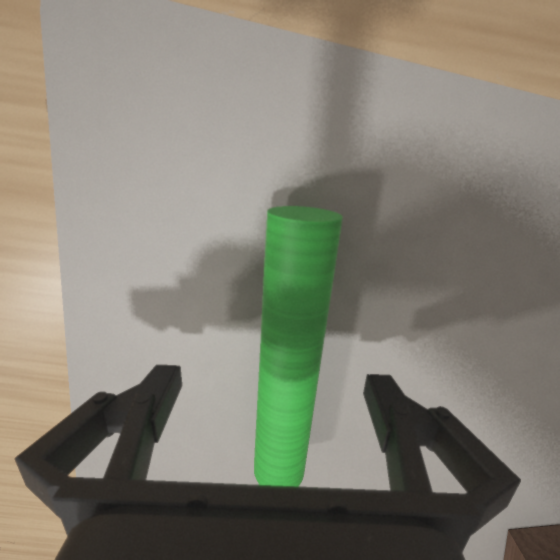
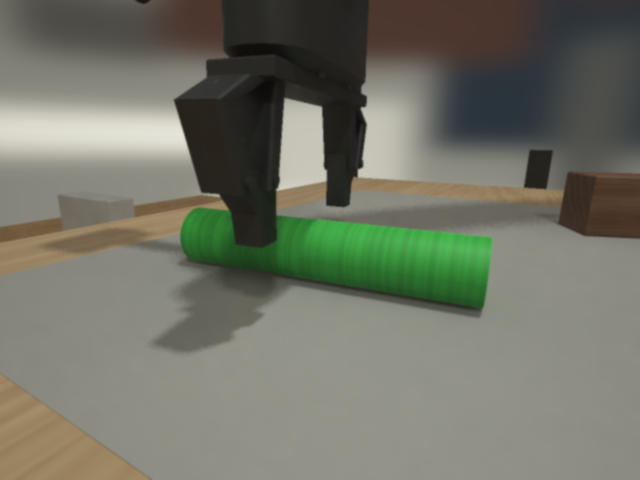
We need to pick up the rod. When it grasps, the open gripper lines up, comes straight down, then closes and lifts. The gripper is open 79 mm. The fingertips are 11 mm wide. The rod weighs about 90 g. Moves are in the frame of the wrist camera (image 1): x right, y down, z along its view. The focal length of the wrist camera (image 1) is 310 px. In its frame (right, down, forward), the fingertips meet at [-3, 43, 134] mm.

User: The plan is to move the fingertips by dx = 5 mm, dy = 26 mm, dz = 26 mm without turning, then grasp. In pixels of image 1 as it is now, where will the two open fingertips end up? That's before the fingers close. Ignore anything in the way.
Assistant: [207, 409] and [360, 416]

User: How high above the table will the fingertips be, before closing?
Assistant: 17 mm

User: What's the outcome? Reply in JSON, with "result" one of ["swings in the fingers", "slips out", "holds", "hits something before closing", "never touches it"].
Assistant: {"result": "holds"}
